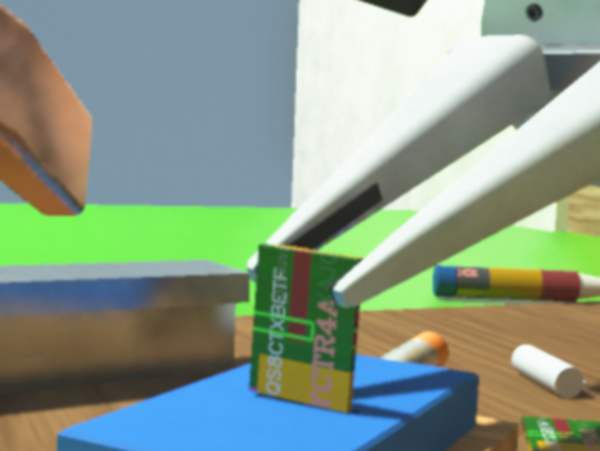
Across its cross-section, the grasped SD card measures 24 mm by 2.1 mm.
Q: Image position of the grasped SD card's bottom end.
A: (298, 400)
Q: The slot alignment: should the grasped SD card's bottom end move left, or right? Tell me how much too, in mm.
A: right, 2 mm
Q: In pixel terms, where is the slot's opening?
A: (307, 403)
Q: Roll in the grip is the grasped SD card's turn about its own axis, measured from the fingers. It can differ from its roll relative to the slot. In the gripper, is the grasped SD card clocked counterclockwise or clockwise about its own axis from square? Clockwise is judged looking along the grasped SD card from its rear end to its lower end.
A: counterclockwise
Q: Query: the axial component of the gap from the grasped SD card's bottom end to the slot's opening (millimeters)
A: 1 mm
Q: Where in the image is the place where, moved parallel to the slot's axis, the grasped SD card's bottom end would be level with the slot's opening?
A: (298, 403)
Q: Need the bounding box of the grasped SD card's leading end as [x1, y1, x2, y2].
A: [248, 388, 351, 413]
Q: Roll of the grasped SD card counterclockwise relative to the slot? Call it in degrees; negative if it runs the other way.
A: -2
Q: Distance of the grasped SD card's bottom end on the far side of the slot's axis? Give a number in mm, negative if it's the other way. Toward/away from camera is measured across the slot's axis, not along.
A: -1
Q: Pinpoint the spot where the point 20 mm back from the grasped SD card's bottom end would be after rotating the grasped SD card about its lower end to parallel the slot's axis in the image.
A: (302, 307)
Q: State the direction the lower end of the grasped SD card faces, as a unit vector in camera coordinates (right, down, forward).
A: [-0.08, 0.99, 0.14]
